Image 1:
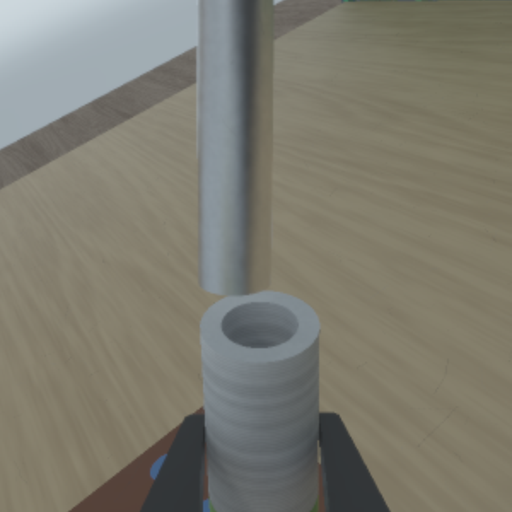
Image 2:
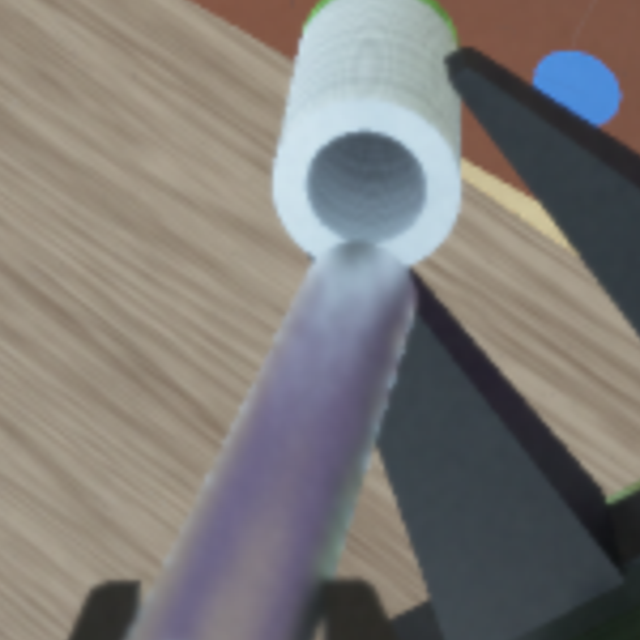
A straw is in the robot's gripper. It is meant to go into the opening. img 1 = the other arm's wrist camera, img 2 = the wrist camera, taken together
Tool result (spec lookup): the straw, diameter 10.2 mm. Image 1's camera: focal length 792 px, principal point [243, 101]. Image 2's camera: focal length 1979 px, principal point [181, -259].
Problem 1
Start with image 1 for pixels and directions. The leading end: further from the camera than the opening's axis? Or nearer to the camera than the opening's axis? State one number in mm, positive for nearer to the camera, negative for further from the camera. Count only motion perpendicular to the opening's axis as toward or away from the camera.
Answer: 4.6

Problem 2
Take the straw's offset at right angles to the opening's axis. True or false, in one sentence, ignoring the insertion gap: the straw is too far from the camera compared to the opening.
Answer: False, it is not too far from the camera.

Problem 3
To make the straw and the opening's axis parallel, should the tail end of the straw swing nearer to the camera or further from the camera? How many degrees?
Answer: nearer, 11°

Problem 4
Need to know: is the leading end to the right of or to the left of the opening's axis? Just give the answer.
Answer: left

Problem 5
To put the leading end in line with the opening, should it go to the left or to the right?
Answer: right

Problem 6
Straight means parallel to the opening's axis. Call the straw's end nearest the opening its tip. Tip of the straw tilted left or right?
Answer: Left

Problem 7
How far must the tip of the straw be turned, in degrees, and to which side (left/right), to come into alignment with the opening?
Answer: 2 degrees, right
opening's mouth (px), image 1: [259, 323]
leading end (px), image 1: [234, 281]
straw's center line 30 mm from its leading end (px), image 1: [235, 67]
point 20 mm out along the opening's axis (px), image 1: [257, 203]
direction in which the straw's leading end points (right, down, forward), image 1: [0.00, 0.99, 0.16]
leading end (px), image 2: [359, 296]
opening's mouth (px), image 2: [366, 187]
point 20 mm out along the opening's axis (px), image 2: [355, 289]
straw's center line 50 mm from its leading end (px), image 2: [263, 539]
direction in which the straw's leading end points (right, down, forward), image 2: [0.21, -0.05, 0.98]
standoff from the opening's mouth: 10.4 mm
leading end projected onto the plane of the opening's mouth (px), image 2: [364, 243]
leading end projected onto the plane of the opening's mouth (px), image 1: [236, 343]
